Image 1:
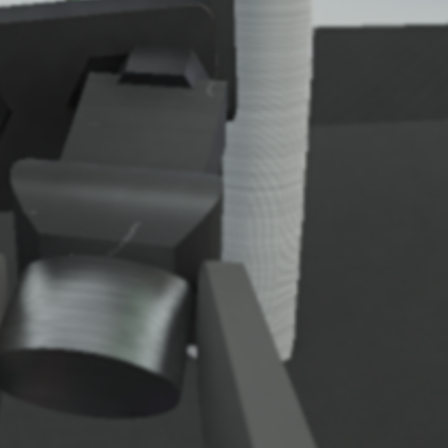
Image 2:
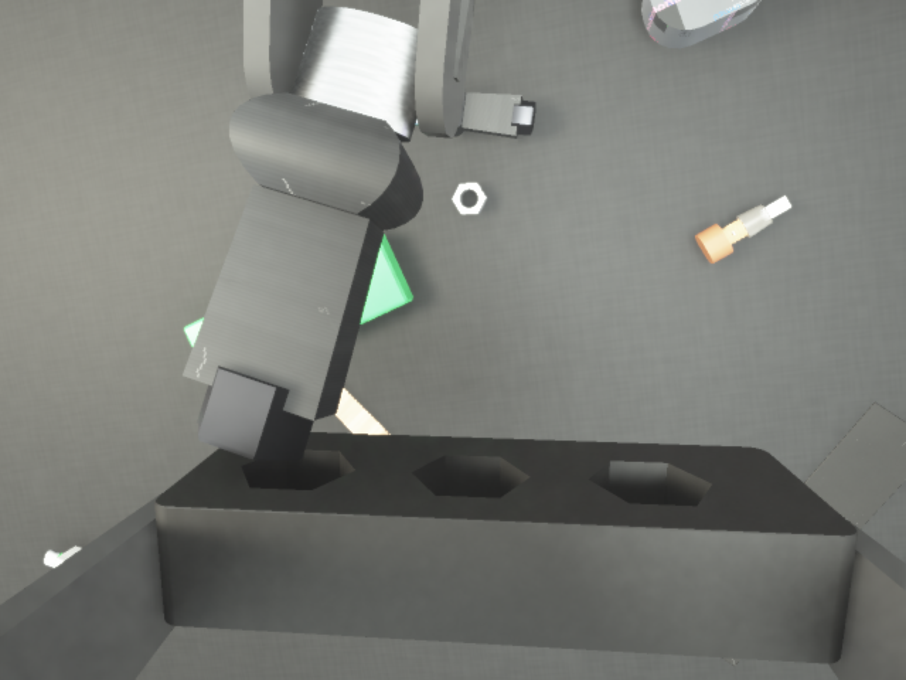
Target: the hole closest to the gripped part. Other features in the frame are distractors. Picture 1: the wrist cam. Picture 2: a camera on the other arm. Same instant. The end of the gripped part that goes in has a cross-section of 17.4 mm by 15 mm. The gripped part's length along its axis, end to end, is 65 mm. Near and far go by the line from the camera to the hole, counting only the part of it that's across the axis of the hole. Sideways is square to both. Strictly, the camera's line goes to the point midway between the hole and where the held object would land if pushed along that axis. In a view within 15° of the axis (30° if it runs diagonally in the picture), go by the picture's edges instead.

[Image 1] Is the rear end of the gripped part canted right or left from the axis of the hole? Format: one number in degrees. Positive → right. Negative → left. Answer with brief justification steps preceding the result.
Tip at x=163, y=88
50 mm back along its center line: x=106, y=286
If it were straight, that would be at x=233, y=202
The difference has a component of 152.4 px left
At about 9.23 px/mm, that's 152.4 / 9.23 = 16.5 mm
Its rear end leans asin(16.5 / 50) = 19° that way, so its tip points right
Answer: -19

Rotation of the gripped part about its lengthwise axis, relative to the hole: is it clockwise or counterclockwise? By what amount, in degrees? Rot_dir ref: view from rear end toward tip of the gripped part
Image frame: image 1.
clockwise, 4°

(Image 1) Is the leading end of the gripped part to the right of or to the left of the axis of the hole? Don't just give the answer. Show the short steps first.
Tip at x=163, y=88, hole at x=120, y=101
Gap along the axis ≈ 4.9 mm
Pushed straight in, it lands at x=159, y=80
Its miss has a component of 43.8 px right
Scale that way ≈ 6.15 px/mm
Offset = 43.8 / 6.15 = 7.1 mm
Answer: right

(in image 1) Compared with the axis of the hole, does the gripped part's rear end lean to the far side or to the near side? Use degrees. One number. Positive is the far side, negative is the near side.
4

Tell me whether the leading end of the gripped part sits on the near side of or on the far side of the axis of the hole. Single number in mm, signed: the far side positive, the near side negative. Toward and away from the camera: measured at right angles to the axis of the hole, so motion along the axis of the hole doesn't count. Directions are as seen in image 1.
-0.2
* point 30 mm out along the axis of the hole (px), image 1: x=144, y=159
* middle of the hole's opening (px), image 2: x=297, y=468
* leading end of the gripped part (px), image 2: x=248, y=443
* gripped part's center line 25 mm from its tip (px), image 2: x=298, y=284
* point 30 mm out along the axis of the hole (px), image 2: x=290, y=274
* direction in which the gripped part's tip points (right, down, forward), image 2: [-0.30, 0.95, 0.01]
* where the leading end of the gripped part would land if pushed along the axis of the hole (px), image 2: x=249, y=473

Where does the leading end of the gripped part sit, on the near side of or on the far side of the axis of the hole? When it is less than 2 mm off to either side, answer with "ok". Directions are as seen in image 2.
ok

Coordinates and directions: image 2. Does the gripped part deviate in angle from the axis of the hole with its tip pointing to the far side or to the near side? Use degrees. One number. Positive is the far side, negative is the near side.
-5

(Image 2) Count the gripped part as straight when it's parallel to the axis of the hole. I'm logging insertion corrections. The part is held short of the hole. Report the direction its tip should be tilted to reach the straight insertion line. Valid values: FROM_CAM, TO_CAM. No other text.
FROM_CAM

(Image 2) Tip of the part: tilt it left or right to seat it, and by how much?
Right by 19°
